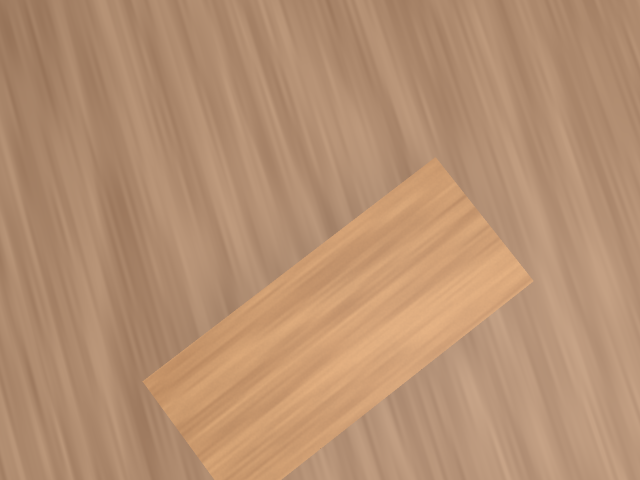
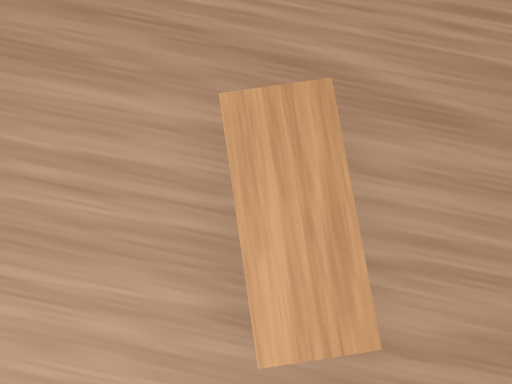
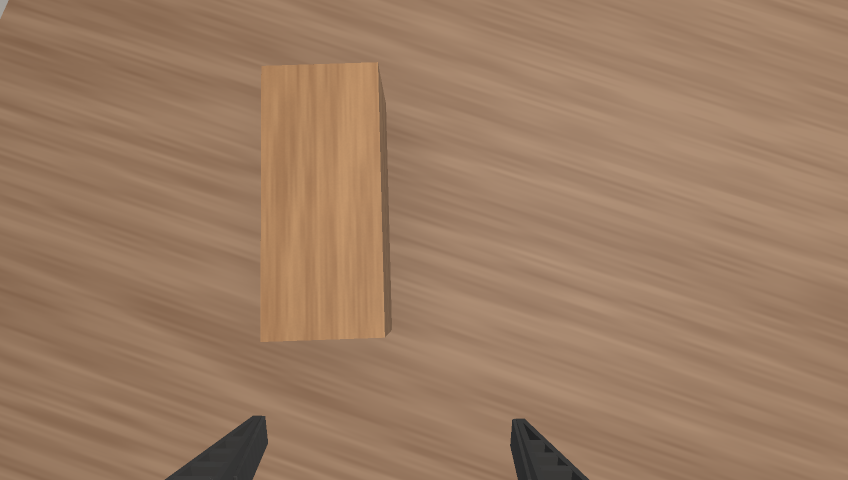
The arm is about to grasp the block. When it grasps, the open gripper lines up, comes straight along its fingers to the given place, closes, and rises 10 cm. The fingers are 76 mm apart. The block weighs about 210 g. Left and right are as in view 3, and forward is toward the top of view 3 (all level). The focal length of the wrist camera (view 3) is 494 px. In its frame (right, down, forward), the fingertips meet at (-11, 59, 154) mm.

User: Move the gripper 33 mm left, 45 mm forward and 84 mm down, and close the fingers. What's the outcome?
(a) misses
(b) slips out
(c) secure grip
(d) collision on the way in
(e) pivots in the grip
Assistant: c

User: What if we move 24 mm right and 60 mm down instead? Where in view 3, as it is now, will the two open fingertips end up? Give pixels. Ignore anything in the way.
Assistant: (365, 392) and (541, 394)

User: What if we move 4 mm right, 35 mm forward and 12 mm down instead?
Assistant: (294, 314) and (515, 317)

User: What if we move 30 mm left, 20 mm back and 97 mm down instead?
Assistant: (265, 418) and (417, 420)

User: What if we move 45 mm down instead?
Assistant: (302, 399) and (491, 401)

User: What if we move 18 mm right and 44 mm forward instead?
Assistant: (328, 287) and (564, 290)
